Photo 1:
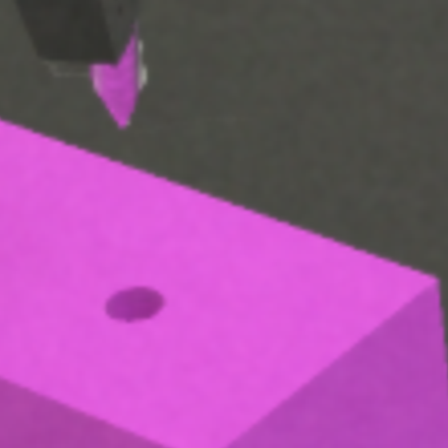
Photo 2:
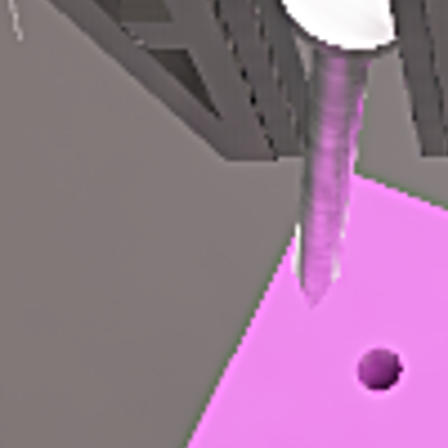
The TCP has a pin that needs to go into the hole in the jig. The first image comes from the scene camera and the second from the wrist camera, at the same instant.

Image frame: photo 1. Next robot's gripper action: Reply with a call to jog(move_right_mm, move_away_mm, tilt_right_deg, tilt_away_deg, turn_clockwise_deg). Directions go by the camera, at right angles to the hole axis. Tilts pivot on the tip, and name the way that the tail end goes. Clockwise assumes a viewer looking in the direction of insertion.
jog(-1.1, -1.8, -2, 23, 0)
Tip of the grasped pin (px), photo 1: (122, 123)
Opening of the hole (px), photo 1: (134, 304)
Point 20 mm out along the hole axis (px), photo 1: (95, 59)
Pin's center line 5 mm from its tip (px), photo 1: (118, 80)
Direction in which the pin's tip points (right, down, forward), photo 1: [0.05, 0.63, 0.78]
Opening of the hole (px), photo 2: (379, 369)
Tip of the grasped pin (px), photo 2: (311, 305)
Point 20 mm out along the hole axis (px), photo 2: (312, 274)
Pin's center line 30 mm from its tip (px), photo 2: (344, 25)
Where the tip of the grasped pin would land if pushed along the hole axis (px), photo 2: (357, 366)
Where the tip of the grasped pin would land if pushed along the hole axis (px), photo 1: (148, 287)
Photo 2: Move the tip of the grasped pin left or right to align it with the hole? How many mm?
Right, 2.1 mm
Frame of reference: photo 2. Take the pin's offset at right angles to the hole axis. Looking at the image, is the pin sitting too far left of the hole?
Yes
